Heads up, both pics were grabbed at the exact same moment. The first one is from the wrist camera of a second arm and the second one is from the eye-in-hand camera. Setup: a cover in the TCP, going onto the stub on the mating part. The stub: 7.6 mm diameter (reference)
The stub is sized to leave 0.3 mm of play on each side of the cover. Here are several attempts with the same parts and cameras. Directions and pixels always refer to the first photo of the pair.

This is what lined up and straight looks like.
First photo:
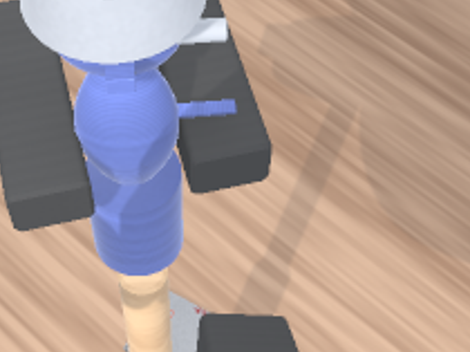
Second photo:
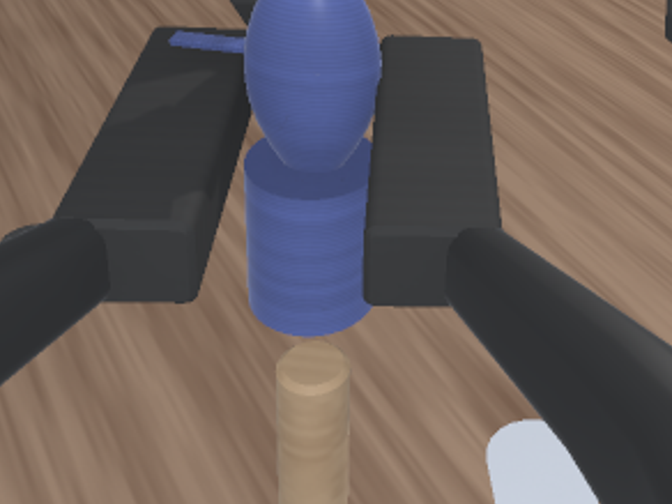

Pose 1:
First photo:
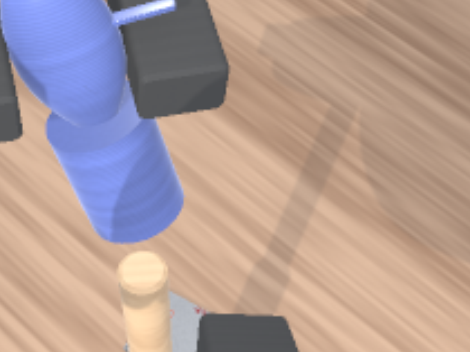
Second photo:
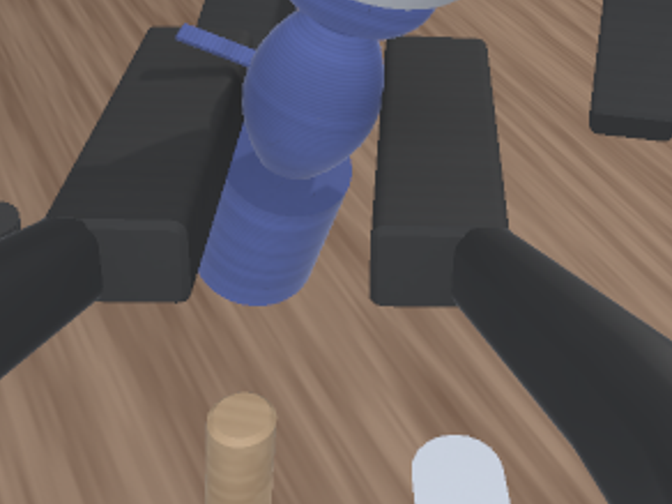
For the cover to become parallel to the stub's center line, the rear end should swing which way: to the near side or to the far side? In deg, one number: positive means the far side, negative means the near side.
-13

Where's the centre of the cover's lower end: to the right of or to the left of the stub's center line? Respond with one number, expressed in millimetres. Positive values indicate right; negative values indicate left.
0.2

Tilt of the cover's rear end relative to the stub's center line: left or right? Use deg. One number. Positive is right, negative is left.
-14

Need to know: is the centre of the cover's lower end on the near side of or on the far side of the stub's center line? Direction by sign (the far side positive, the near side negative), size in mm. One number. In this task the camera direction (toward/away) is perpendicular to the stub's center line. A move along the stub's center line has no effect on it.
-2.8

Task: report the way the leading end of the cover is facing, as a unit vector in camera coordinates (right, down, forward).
[0.28, 0.61, 0.74]

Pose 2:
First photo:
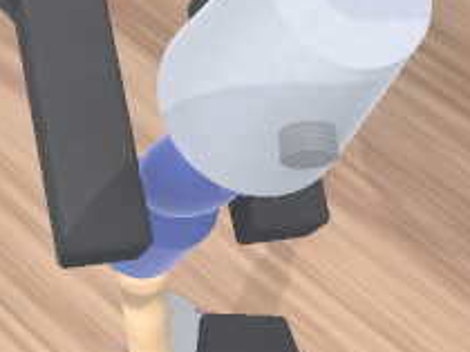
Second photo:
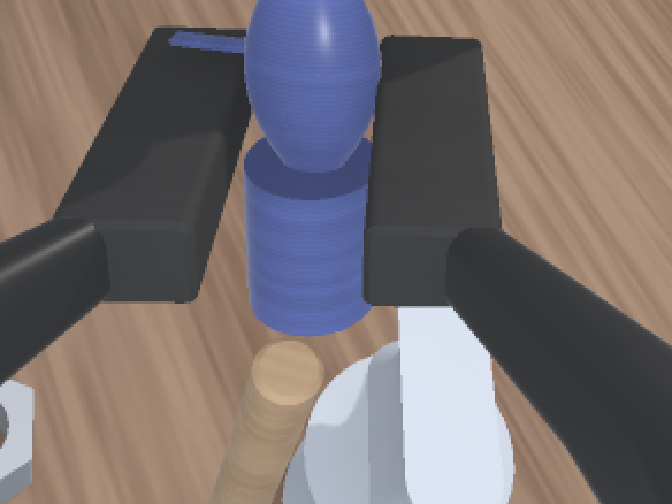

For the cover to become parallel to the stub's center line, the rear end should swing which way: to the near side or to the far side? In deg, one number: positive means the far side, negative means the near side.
18

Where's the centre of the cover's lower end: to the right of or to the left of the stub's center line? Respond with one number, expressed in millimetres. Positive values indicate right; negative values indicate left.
0.2

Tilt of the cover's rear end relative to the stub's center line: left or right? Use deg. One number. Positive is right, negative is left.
15

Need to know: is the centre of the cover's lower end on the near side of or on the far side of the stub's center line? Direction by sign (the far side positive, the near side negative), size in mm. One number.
-1.6

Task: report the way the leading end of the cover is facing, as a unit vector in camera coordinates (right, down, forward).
[-0.26, 0.20, 0.94]

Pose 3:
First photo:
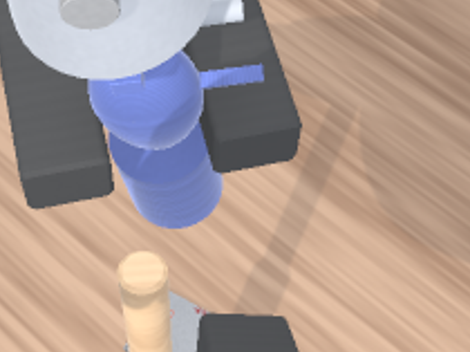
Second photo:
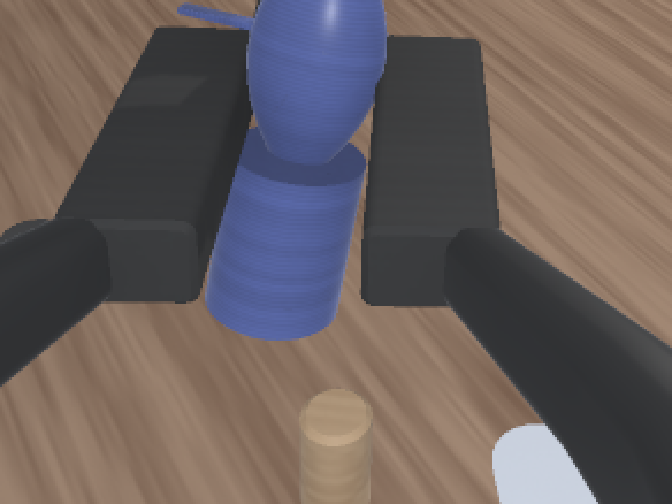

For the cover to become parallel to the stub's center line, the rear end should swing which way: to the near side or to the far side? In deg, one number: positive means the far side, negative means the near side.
12

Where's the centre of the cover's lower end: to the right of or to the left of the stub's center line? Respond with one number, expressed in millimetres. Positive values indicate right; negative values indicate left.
5.7

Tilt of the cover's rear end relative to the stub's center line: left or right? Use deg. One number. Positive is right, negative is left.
-7

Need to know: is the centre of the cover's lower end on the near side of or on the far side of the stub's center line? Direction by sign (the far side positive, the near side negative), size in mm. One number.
3.0

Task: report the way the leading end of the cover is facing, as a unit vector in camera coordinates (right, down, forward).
[0.13, 0.27, 0.95]

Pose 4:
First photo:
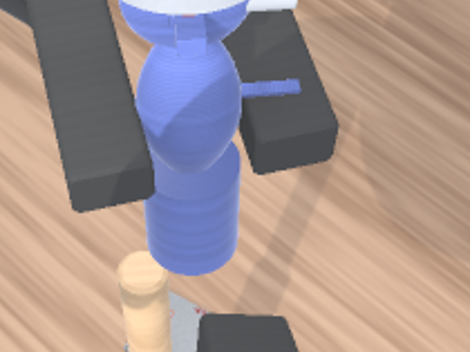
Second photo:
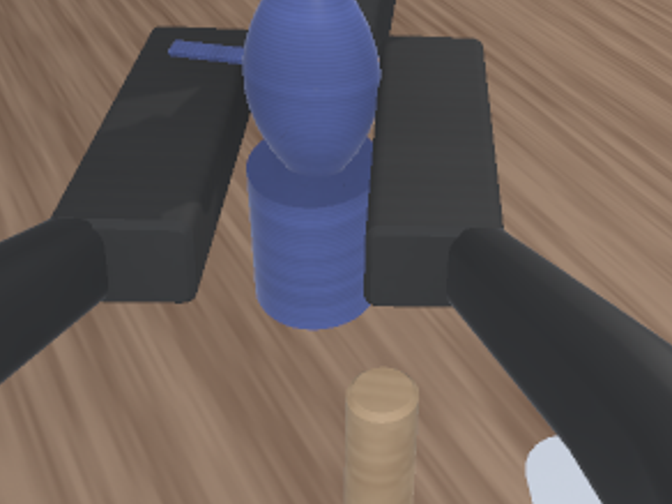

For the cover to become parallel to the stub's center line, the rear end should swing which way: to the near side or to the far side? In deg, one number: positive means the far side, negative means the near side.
-6

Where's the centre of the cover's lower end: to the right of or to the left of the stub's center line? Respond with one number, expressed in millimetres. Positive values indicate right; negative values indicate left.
7.4

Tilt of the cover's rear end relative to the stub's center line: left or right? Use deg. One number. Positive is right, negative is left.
0

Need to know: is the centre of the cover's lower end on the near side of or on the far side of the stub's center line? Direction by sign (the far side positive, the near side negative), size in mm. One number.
-2.0

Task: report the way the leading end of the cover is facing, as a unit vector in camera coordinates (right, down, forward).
[0.03, 0.56, 0.83]
